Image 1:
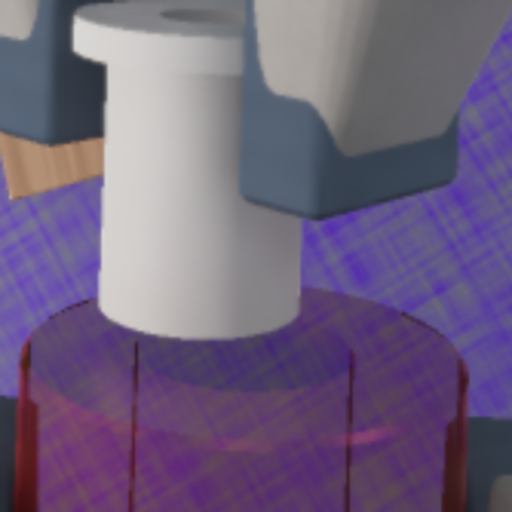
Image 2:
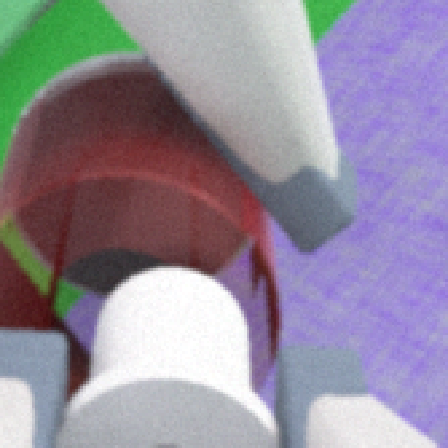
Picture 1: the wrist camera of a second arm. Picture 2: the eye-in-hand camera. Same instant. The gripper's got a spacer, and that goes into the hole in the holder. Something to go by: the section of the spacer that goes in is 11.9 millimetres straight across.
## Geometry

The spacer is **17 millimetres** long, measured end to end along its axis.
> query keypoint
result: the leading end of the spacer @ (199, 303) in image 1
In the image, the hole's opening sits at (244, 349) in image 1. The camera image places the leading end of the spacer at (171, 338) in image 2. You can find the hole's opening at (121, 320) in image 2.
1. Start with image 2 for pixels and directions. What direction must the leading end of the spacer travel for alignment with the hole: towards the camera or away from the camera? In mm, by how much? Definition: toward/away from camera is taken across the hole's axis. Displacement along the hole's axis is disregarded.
0 mm
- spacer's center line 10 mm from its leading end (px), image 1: (205, 135)
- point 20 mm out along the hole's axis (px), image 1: (256, 2)
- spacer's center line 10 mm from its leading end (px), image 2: (169, 418)
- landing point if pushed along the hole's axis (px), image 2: (171, 327)
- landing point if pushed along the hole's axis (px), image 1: (198, 329)
